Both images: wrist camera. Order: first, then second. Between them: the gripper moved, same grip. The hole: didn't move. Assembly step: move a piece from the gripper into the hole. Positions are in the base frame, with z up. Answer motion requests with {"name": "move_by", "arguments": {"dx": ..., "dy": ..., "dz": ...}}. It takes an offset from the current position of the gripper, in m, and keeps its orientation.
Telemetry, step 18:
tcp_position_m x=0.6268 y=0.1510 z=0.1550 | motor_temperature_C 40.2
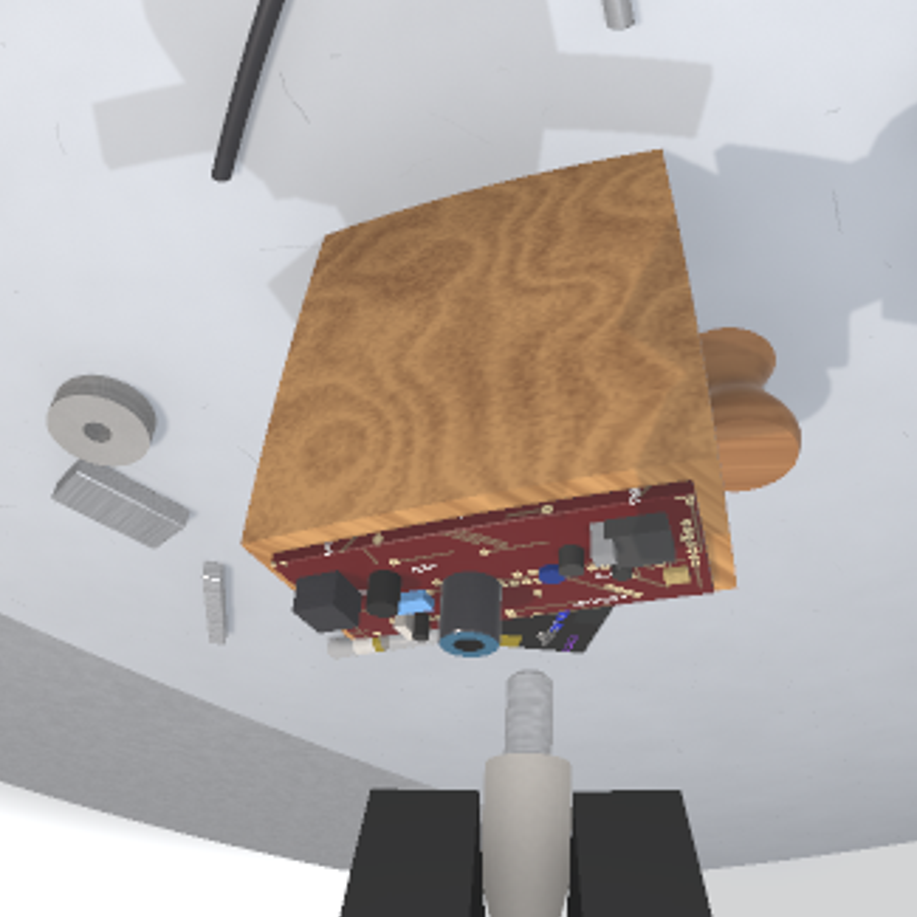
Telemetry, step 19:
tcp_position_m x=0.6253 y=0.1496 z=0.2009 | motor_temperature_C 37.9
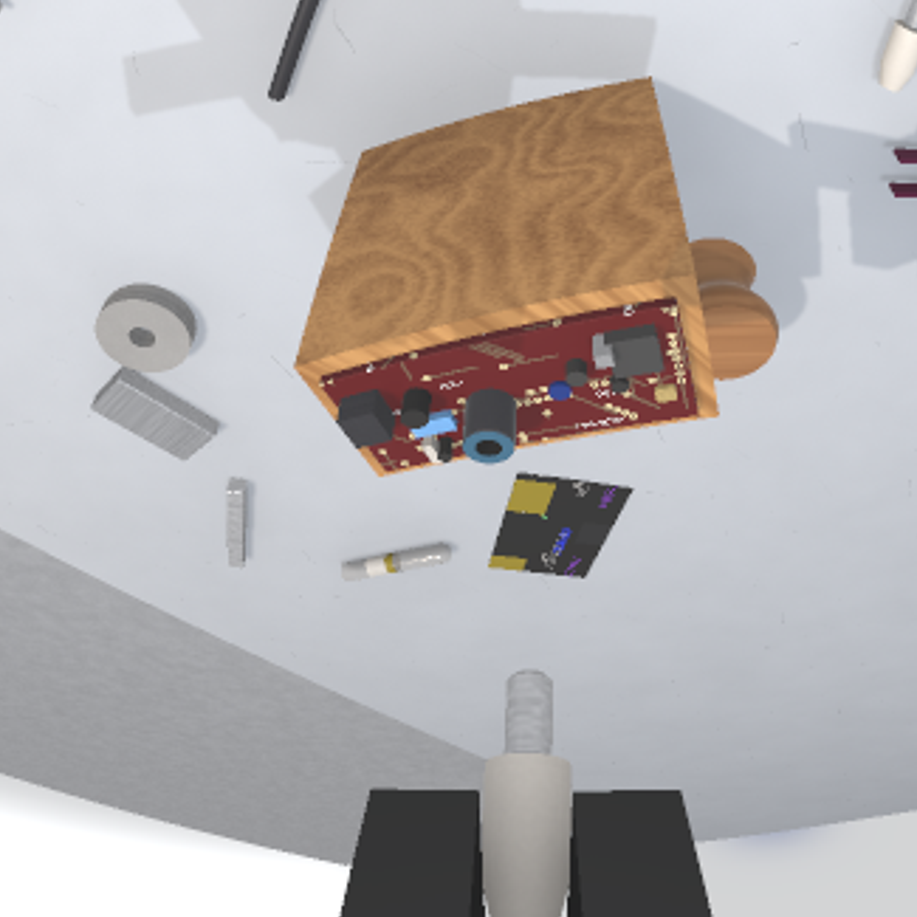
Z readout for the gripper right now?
0.2009 m

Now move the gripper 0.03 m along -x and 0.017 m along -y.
{"name": "move_by", "arguments": {"dx": -0.0300, "dy": -0.0170, "dz": 0.0000}}

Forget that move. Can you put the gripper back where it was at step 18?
{"name": "move_by", "arguments": {"dx": 0.0015, "dy": 0.0014, "dz": -0.0459}}
